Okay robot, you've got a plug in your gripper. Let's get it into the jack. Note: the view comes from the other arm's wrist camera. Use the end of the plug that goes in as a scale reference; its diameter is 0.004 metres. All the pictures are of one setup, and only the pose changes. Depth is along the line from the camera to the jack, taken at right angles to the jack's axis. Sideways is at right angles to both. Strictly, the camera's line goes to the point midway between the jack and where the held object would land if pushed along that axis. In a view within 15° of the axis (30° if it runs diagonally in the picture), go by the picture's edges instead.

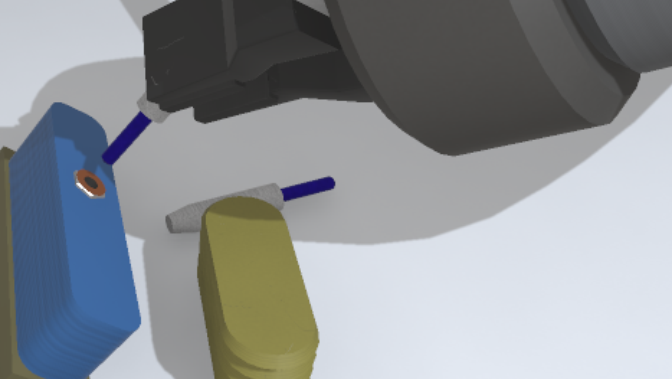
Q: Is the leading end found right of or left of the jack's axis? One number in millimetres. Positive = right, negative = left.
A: -1

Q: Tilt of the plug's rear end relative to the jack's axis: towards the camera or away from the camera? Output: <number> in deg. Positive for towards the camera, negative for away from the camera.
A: -3.3

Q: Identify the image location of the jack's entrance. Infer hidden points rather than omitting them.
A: [91, 182]

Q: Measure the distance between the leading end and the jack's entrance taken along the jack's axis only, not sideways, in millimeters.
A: 9 mm

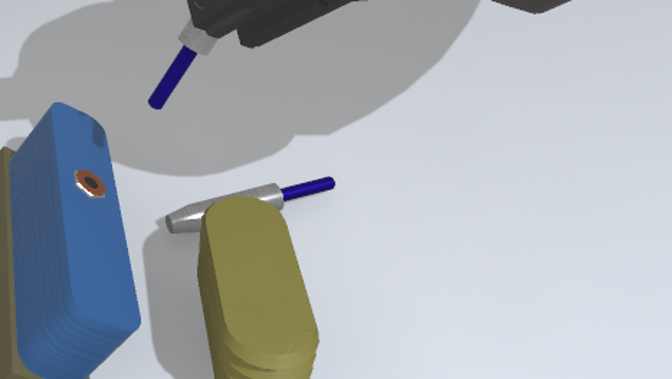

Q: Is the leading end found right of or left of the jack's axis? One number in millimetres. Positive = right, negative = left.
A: -1

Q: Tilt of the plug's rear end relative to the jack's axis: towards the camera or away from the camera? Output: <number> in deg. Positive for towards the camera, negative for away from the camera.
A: -5.9

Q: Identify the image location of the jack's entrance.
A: [91, 182]

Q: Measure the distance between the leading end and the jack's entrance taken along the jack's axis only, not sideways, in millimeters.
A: 28 mm

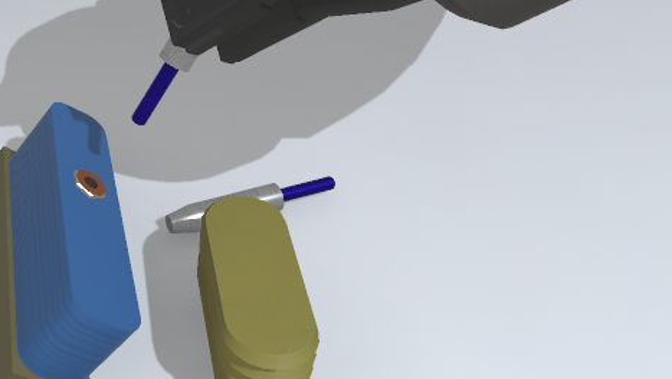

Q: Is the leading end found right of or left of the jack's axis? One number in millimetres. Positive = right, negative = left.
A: -1

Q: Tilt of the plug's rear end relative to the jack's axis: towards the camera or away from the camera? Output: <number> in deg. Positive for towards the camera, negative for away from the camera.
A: -5.8

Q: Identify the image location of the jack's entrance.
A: [91, 182]

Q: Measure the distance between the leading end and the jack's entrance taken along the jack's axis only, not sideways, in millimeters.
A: 22 mm

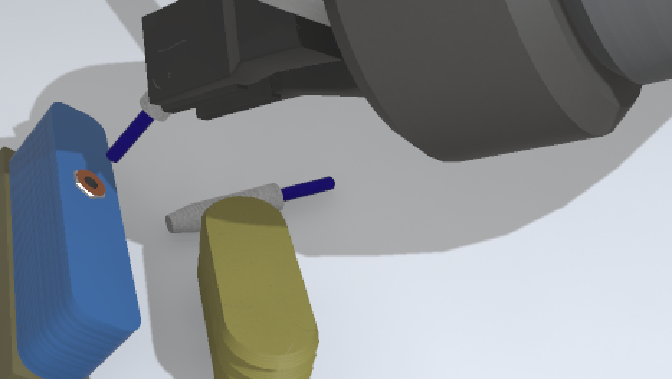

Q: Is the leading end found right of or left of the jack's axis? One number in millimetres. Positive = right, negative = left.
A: 0

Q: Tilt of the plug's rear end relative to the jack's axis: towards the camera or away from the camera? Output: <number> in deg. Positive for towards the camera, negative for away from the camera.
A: 0.0

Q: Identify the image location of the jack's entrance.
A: [91, 182]

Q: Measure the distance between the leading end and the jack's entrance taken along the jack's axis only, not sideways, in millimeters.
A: 9 mm
